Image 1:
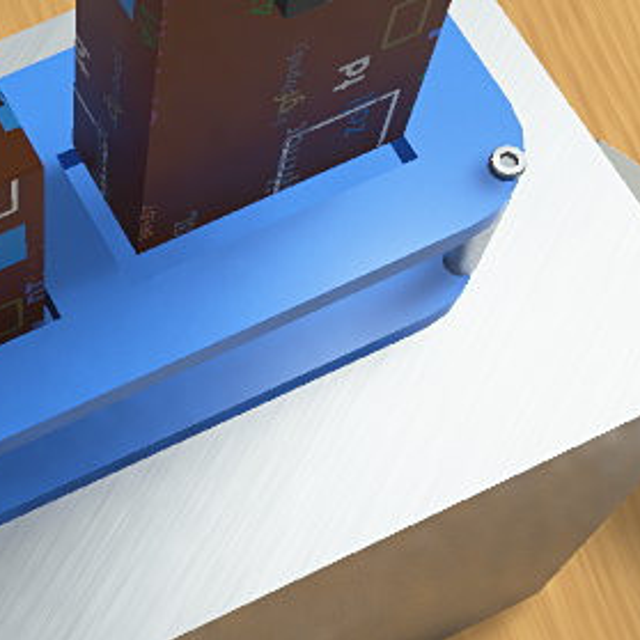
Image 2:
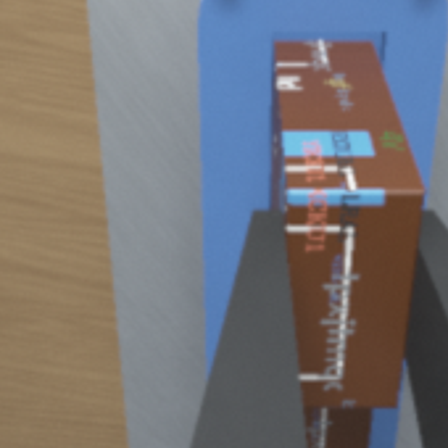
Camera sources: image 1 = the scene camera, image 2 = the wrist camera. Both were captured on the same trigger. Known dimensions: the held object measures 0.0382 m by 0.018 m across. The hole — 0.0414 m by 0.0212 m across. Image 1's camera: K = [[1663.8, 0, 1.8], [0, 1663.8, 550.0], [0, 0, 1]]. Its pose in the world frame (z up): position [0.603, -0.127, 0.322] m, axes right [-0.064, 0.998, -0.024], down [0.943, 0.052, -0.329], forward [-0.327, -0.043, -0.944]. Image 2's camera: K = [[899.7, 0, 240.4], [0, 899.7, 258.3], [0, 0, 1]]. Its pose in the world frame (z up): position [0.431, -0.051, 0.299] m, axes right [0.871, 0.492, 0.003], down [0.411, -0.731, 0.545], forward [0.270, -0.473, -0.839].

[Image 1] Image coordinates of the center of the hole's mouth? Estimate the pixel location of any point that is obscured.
(236, 156)
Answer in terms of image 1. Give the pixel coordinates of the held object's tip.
(237, 142)
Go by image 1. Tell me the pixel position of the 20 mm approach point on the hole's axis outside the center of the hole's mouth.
(255, 62)
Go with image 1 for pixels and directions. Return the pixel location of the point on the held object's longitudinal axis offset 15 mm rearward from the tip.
(250, 71)
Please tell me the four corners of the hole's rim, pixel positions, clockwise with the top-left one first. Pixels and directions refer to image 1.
(55, 155), (336, 33), (418, 157), (131, 286)
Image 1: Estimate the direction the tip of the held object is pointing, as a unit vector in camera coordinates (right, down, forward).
[0.03, 0.33, 0.94]
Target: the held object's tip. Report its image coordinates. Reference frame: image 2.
(318, 133)
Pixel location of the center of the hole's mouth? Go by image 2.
(323, 134)
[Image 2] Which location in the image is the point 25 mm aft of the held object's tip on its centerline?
(328, 195)
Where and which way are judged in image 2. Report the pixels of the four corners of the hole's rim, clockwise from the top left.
(272, 32), (386, 32), (369, 224), (268, 224)
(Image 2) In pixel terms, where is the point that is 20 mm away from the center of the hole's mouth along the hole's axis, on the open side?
(332, 182)
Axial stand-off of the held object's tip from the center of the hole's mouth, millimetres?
1 mm
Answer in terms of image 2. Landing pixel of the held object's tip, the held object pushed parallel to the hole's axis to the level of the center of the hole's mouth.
(317, 131)
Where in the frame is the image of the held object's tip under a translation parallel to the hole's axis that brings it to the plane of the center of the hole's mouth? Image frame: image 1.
(236, 147)
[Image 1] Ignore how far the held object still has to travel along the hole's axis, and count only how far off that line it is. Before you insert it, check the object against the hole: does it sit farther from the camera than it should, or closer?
Farther
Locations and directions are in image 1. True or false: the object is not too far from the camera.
False
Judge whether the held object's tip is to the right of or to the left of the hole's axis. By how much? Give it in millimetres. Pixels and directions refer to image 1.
0 mm
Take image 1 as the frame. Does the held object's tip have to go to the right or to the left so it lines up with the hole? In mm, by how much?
0 mm
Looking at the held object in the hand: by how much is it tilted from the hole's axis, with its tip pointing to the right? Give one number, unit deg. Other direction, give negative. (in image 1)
0
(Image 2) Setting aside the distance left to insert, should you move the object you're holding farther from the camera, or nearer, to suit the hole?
Farther
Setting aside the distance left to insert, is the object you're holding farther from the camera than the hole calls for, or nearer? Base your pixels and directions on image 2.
Nearer
